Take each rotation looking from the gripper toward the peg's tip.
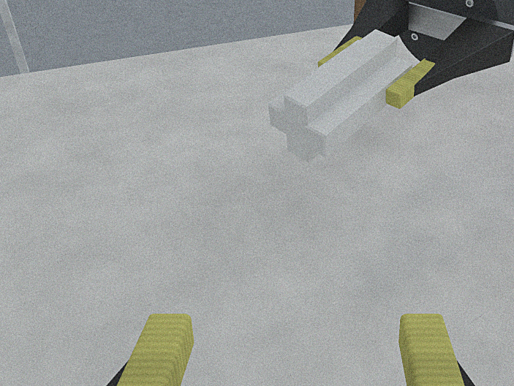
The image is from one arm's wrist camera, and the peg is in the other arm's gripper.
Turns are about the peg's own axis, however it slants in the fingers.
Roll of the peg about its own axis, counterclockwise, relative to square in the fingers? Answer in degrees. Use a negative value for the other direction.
6.0
